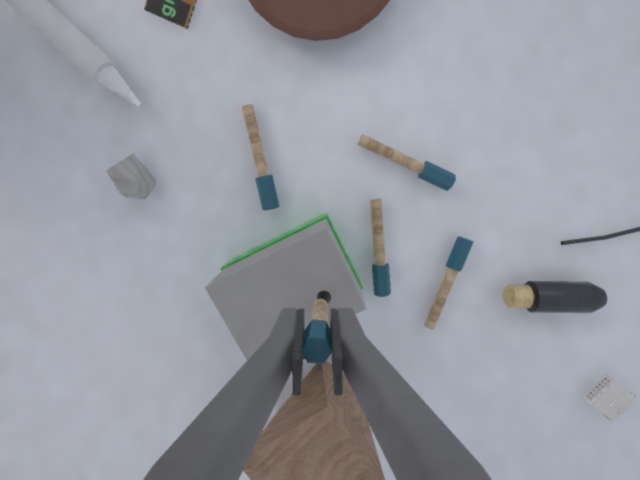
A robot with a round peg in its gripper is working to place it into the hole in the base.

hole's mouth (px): (324, 297)
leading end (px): (320, 305)
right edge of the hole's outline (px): (331, 297)
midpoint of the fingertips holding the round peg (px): (317, 323)
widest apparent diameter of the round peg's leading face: 14 px
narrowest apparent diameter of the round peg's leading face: 14 px
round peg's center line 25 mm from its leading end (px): (319, 320)
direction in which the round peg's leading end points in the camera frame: [0.03, -0.08, 1.00]
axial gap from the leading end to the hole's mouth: 2.8 mm
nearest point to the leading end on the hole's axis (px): (323, 299)
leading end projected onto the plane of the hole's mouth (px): (320, 303)
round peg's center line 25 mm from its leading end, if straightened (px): (319, 327)

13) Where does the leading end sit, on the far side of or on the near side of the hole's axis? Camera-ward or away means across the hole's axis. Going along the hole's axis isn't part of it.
far side

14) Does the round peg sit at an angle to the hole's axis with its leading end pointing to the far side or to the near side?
far side
